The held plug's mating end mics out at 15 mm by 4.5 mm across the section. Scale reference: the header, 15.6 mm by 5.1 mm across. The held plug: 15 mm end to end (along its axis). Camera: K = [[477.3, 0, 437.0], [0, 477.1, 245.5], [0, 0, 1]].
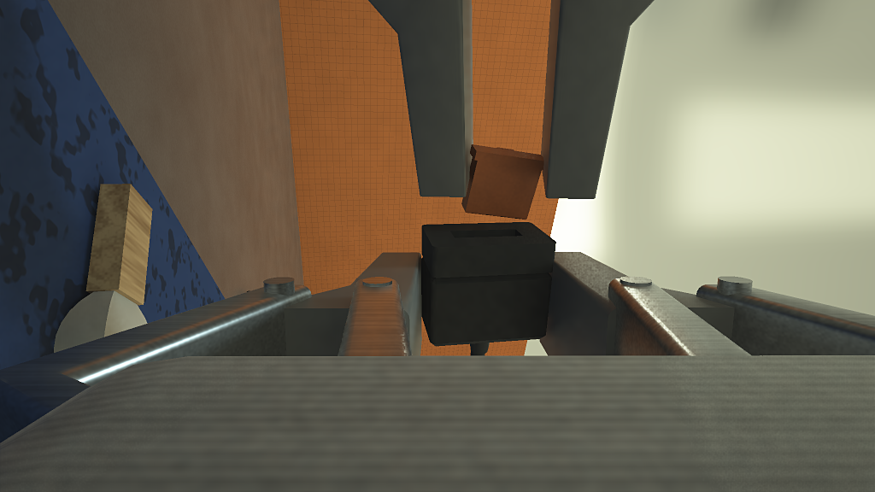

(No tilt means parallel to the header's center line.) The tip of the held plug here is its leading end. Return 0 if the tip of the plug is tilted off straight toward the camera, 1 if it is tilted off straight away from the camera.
1

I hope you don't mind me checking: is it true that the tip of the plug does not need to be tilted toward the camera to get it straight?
No

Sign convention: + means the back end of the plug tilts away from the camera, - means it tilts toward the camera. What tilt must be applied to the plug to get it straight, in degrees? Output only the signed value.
+7

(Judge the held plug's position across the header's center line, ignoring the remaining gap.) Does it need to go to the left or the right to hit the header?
left

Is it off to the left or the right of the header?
right

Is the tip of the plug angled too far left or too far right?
Too far left

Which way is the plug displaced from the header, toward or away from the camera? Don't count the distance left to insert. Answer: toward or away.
away

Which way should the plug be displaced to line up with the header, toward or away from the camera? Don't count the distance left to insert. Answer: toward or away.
toward

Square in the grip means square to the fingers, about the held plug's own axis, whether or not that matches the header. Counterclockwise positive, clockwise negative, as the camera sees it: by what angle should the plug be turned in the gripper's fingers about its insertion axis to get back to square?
-17°

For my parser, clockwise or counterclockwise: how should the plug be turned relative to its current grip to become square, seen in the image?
clockwise
